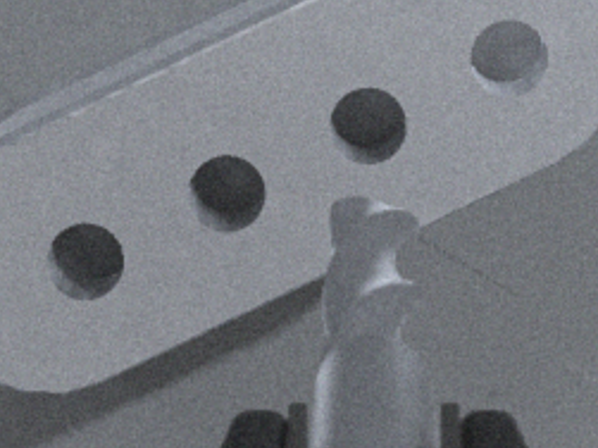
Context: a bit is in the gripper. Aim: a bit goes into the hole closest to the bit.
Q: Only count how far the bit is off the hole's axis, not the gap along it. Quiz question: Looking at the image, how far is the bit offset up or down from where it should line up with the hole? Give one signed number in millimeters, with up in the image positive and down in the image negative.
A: +2 mm
